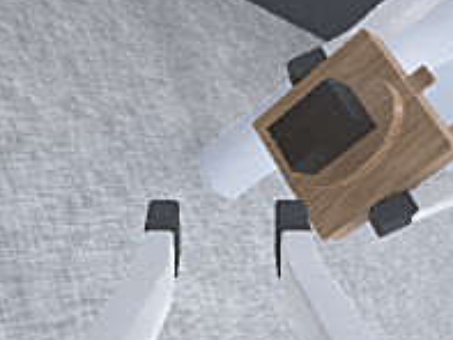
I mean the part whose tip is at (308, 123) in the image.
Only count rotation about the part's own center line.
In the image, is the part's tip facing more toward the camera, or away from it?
Toward

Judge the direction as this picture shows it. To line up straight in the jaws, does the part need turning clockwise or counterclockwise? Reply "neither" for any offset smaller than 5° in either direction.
neither
